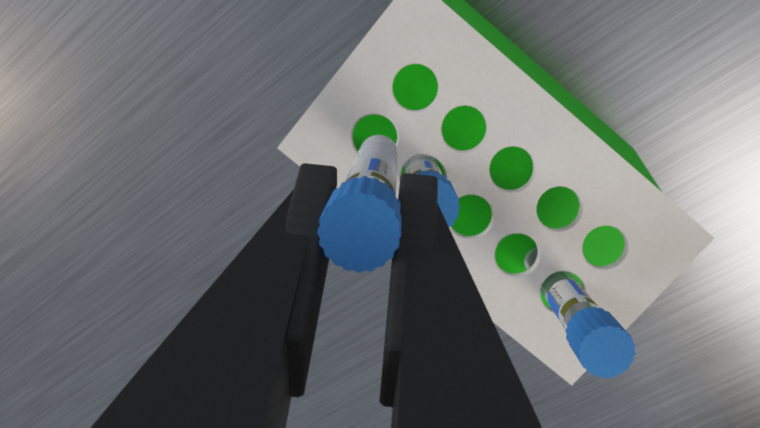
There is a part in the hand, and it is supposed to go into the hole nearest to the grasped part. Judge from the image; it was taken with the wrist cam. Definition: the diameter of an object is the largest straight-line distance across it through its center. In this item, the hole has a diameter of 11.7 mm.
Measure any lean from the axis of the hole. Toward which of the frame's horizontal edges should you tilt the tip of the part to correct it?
Toward the bottom edge
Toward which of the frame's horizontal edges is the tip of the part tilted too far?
Toward the top edge
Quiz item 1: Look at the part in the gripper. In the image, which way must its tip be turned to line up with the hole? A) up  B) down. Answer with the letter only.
B
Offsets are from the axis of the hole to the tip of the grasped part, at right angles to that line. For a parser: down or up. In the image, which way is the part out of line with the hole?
down
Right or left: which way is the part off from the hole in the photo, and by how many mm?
Right, 1.4 mm
